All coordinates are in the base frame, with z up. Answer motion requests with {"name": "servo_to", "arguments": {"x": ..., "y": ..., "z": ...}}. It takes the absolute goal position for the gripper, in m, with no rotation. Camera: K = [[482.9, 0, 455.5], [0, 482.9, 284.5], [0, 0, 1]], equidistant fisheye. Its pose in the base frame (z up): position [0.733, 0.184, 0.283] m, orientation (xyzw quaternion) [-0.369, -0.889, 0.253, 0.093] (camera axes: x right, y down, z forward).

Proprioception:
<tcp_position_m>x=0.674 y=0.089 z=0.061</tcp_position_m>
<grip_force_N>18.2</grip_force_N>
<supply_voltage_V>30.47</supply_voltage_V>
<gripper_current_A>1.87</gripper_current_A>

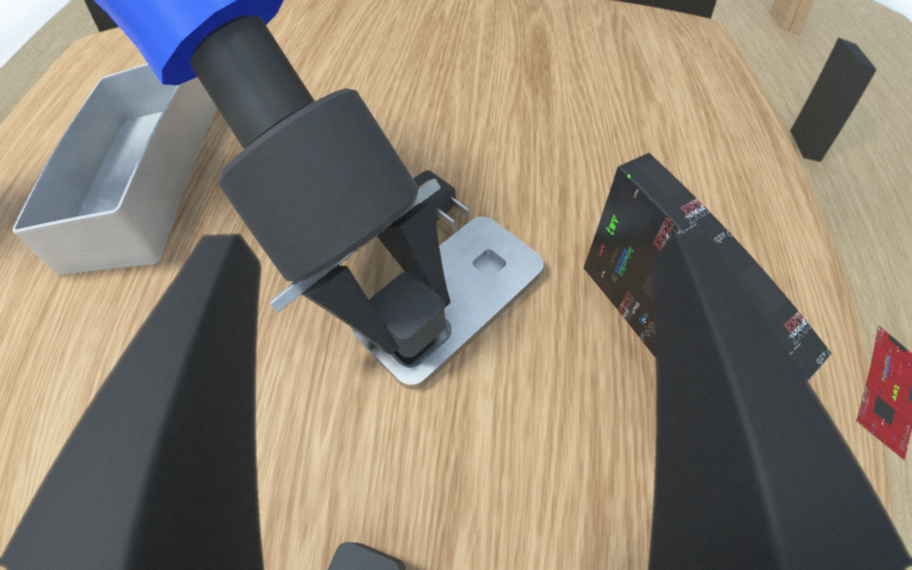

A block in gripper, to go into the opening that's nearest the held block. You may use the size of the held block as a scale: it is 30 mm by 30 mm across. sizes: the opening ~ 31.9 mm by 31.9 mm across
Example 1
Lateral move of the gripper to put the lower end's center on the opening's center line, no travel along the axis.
{"name": "servo_to", "arguments": {"x": 0.674, "y": 0.089, "z": 0.061}}

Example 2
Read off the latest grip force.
18.2 N

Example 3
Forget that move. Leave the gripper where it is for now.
{"name": "servo_to", "arguments": {"x": 0.674, "y": 0.089, "z": 0.061}}
